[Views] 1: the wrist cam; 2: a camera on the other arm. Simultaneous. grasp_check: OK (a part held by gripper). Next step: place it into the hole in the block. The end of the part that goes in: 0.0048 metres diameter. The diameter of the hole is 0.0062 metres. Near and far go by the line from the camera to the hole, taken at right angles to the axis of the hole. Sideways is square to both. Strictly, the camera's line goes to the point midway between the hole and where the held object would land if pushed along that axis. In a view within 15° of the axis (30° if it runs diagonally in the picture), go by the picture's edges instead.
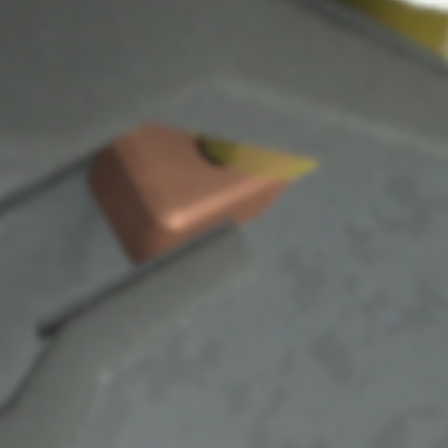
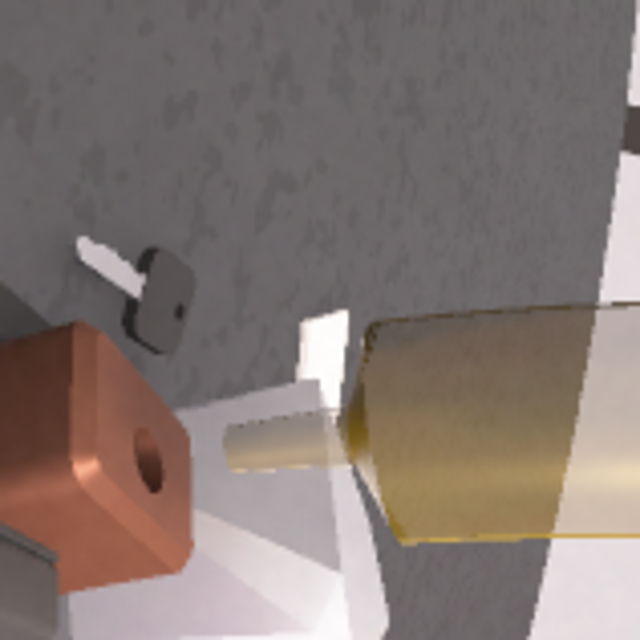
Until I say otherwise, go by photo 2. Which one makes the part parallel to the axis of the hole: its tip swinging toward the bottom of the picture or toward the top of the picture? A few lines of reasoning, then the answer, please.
Tip at (232, 449)
30 mm back along its center line: (612, 420)
If it were straight, that would be at (608, 399)
The difference has a component of 20.6 px toward the bottom of the picture
At about 13.28 px/mm, that's 20.6 / 13.28 = 1.6 mm
Its back end leans asin(1.6 / 30) = 3° that way, so its tip points toward the top of the picture
Answer: Down
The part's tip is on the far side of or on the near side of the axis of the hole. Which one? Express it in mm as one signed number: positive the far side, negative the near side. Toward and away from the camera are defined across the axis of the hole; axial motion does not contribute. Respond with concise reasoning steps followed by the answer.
Photo 2: tip at (232, 449), hole at (149, 460)
Photo 1: tip at (229, 140), hole at (219, 144)
Let g be the gap along the axis, d the offset away from photo 2's camera, and s the offset downward in photo 2
s ≈ 0.5 mm
In photo 2 it looks 6.7 mm out along the axis: 0.94 g + 0.35 d = 6.7
In photo 1 it looks 1.0 mm out along the axis: 0.47 g + 0.88 d + 0.05 s = 1.0
Solving: g = 8.4 mm, d = -3.4 mm
Answer: -3.4
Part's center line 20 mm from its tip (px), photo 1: (289, 76)
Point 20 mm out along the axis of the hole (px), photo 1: (270, 73)
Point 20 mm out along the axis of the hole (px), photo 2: (377, 418)
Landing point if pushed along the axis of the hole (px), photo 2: (136, 468)
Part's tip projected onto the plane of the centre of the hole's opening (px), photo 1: (210, 166)
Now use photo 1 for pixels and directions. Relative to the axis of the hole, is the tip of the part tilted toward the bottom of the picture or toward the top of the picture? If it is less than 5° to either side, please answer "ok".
ok
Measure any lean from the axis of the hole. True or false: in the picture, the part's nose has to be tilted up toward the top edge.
False
